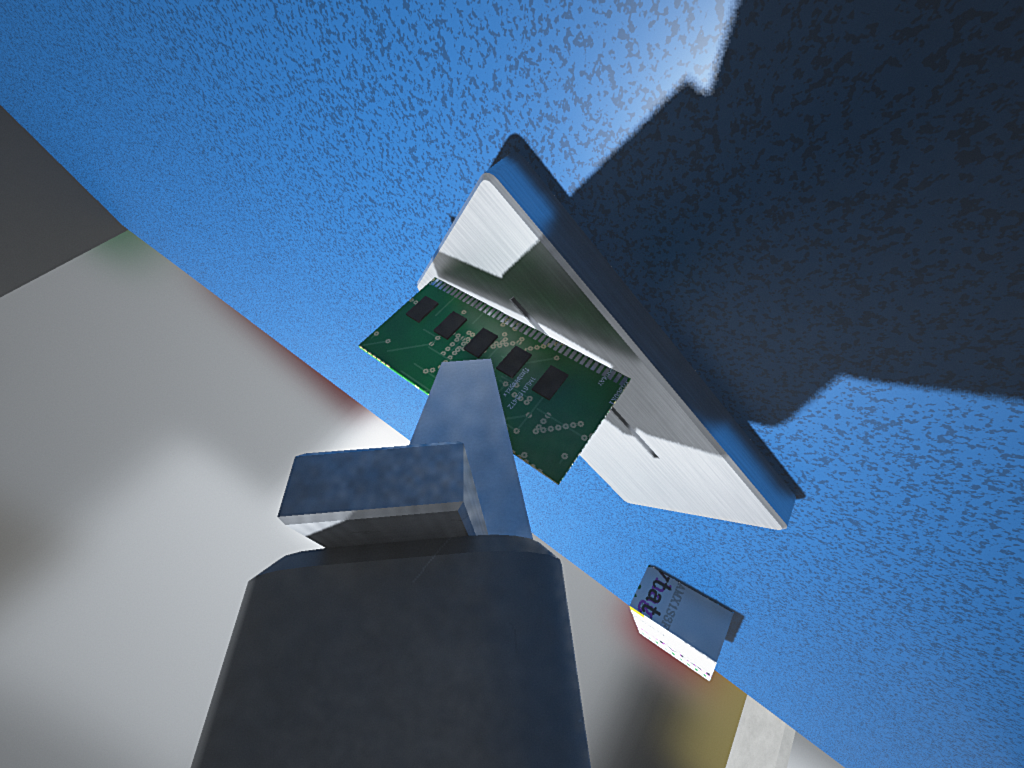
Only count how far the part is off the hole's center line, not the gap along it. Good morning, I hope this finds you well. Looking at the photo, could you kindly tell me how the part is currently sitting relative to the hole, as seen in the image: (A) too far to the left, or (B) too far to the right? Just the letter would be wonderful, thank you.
A

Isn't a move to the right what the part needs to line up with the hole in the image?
Yes

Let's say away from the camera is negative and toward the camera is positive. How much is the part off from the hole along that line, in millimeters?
+9 mm

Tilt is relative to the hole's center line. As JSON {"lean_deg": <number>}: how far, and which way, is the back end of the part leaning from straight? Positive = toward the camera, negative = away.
{"lean_deg": -3}

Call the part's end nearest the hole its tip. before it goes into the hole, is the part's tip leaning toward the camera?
yes

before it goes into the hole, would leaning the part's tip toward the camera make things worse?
yes

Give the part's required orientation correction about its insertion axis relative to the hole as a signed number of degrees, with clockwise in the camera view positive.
38°

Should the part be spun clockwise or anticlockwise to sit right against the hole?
clockwise

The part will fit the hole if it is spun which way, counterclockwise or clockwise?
clockwise
